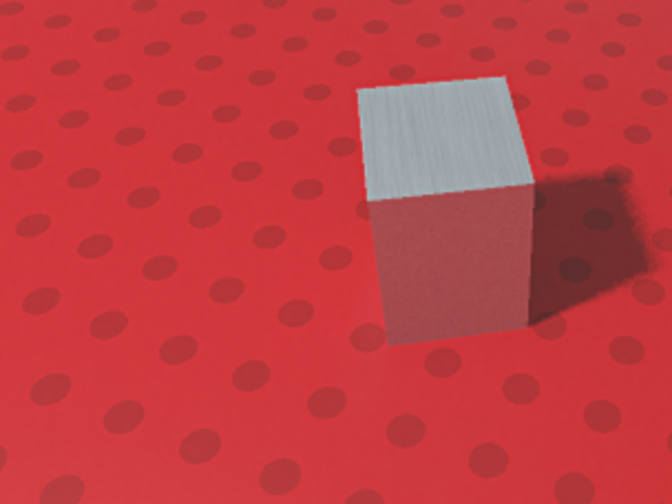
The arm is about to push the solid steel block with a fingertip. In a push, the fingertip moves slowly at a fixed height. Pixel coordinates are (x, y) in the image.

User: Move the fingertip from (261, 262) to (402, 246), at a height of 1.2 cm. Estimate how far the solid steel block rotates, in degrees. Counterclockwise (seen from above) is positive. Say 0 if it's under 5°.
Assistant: 0

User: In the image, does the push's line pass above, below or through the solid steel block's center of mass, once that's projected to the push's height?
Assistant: Through it

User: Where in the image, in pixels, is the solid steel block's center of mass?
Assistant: (445, 213)
